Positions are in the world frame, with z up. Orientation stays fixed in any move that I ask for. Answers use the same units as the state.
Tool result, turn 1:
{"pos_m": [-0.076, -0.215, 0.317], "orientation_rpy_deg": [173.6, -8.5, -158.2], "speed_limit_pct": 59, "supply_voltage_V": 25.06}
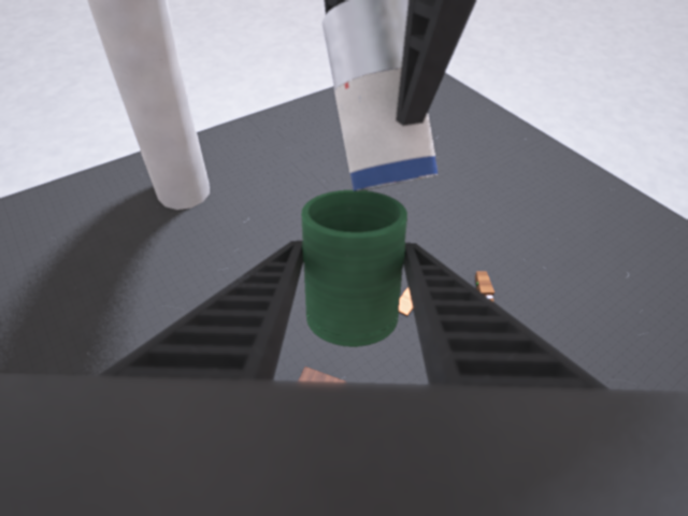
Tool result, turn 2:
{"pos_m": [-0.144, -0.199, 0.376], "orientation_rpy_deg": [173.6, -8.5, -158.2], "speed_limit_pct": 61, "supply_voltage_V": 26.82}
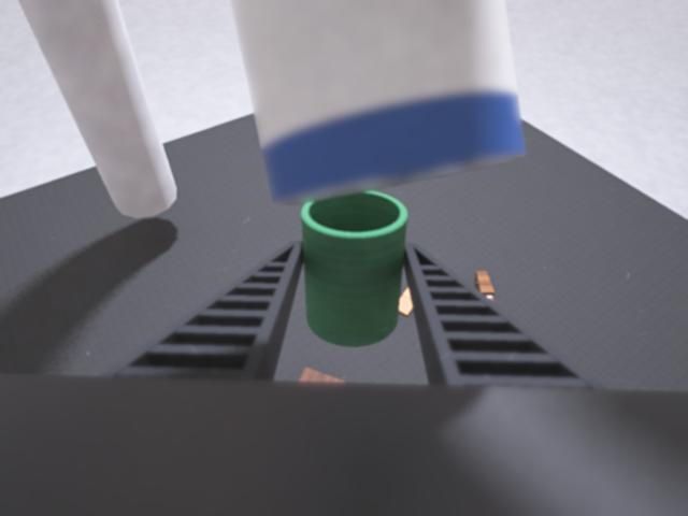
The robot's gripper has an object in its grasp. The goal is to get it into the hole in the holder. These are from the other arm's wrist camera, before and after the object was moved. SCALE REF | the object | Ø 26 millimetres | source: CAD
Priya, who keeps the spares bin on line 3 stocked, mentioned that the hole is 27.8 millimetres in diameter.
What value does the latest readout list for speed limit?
61%
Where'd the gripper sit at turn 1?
[-0.076, -0.215, 0.317]
